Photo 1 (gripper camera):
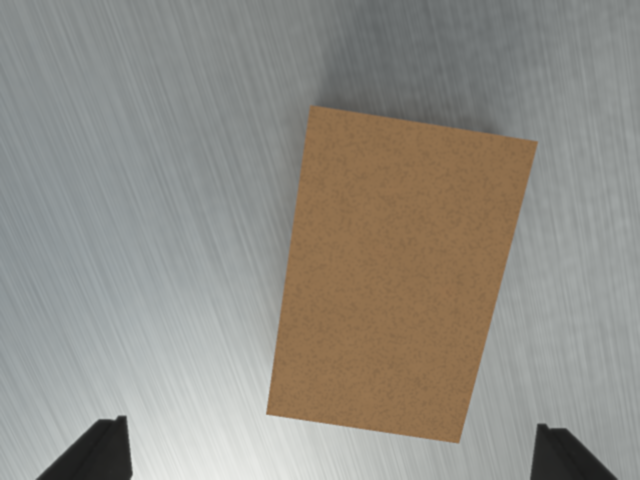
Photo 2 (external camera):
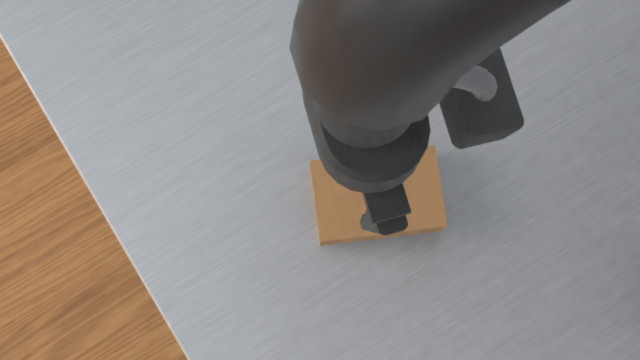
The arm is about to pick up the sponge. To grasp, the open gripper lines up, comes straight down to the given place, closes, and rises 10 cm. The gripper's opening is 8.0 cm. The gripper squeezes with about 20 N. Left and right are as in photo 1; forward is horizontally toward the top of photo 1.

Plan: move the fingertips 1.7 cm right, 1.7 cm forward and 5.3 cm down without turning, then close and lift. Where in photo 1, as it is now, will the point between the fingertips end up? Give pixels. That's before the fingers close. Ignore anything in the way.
[387, 278]

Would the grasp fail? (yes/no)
no
